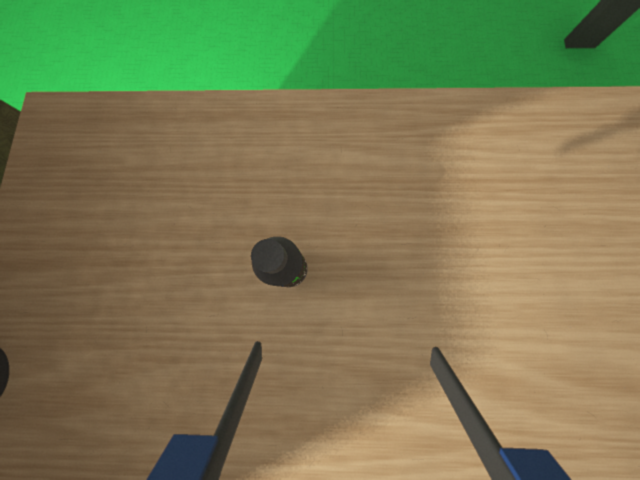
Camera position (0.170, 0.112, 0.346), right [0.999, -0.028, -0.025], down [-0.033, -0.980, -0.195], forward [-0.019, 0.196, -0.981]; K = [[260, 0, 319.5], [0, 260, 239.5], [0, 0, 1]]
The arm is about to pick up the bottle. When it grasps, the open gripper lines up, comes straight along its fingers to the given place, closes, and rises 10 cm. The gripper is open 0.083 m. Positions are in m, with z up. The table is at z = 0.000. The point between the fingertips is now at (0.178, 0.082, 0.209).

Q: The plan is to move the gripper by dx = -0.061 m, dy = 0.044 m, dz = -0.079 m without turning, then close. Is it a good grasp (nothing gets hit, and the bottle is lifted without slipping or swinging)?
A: No.

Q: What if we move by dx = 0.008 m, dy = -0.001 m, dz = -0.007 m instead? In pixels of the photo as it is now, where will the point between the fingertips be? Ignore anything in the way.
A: (359, 350)

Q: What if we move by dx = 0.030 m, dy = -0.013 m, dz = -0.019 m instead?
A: (398, 368)
